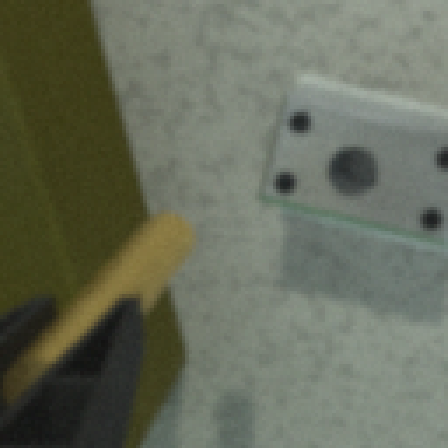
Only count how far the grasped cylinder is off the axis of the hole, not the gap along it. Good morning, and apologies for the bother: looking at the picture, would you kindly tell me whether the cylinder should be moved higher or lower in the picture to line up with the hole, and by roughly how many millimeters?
Higher, by 5.7 mm
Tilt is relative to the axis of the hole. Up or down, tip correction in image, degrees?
Down 12°
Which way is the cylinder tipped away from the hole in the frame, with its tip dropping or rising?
rising
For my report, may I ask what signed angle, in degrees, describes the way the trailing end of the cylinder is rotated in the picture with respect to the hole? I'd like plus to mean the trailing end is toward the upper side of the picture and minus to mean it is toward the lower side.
-12°
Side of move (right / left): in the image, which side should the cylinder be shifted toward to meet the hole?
Right
